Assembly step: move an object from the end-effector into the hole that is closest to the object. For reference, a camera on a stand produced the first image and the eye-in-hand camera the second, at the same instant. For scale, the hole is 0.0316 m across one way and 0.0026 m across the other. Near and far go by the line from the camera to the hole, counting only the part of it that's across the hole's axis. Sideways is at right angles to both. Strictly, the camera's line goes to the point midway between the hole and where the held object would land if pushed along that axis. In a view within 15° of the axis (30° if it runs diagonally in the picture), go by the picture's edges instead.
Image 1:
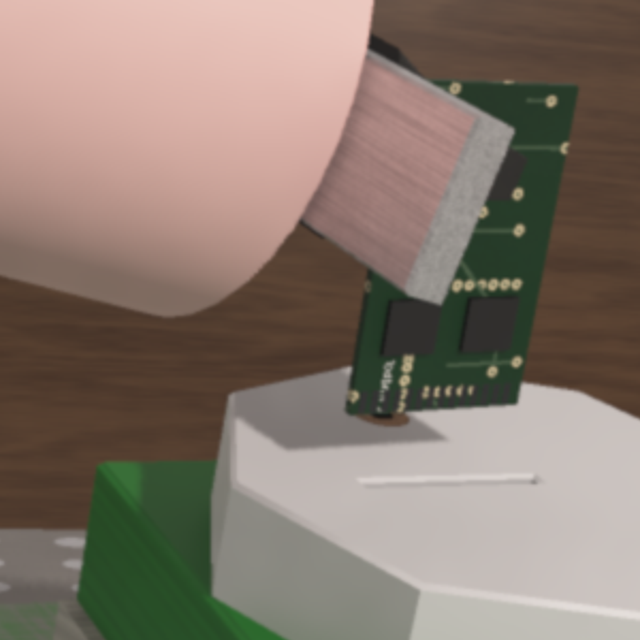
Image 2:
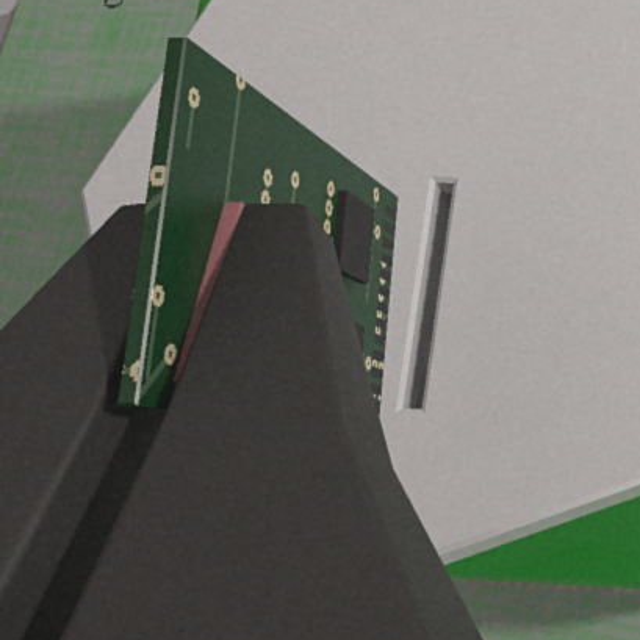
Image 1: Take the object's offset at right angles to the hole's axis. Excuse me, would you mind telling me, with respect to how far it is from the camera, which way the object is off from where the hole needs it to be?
Too near the camera
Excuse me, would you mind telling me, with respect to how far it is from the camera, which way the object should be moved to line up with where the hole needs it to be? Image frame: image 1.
Farther from the camera
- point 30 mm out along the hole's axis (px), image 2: (344, 235)
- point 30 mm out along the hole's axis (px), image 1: (491, 302)
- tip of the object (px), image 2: (382, 315)
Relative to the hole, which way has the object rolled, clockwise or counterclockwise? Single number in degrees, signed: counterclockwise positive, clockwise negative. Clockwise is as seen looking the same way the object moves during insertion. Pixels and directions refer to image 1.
3.2
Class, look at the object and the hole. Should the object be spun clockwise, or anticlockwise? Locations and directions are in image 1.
clockwise
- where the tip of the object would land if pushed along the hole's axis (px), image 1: (418, 478)
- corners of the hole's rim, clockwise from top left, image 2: (434, 180), (452, 181), (420, 408), (401, 407)
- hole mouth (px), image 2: (427, 291)
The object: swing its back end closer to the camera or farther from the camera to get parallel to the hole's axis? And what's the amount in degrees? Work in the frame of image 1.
farther, 0.4 degrees
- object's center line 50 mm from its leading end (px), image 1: (489, 93)
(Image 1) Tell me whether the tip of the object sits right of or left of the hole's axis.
left
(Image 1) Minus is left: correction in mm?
5.4 mm
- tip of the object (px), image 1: (432, 408)
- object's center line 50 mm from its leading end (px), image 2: (164, 218)
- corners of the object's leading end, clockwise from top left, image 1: (344, 412), (511, 401), (517, 405), (349, 416)
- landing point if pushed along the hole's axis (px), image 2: (412, 332)
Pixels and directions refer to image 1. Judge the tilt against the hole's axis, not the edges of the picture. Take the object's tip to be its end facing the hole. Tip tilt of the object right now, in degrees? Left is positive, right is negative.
-1.7°
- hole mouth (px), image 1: (452, 480)
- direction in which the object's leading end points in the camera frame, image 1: [-0.18, 0.91, 0.38]
